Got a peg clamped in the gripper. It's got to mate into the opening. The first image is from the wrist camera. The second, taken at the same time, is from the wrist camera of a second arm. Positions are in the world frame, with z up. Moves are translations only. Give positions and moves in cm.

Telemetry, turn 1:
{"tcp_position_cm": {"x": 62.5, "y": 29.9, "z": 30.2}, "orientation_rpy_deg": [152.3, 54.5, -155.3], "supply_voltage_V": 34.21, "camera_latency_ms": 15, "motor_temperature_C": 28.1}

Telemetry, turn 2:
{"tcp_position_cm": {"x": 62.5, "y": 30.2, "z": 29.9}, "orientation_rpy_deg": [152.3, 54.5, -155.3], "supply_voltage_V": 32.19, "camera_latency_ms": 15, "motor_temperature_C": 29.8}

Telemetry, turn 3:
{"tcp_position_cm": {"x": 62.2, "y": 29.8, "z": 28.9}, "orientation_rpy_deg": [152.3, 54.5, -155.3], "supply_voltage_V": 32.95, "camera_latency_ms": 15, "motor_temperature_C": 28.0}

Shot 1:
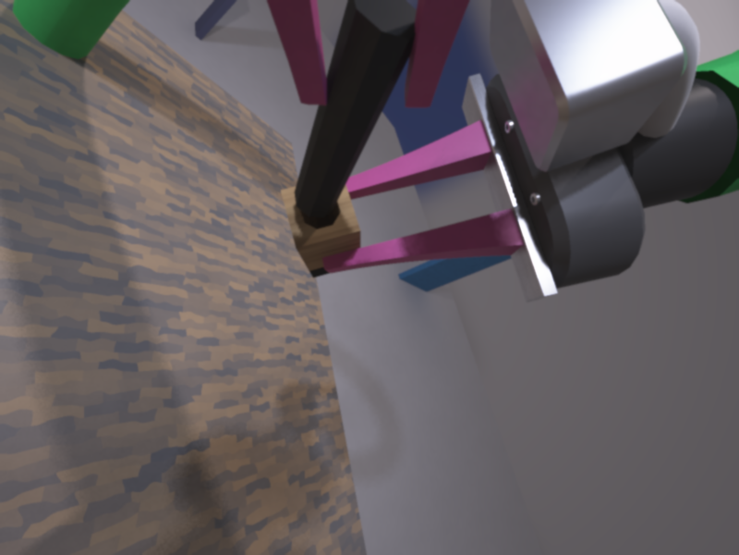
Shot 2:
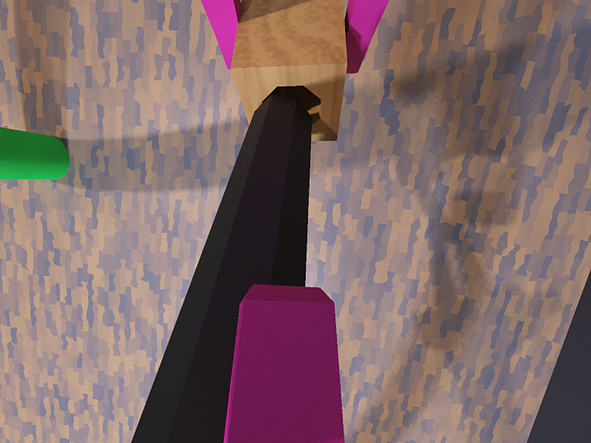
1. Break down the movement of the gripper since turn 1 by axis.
{"x": -0.3, "y": -0.1, "z": -1.3}
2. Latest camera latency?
15 ms
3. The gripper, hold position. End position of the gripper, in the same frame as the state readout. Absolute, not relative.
{"x": 62.2, "y": 29.8, "z": 28.9}
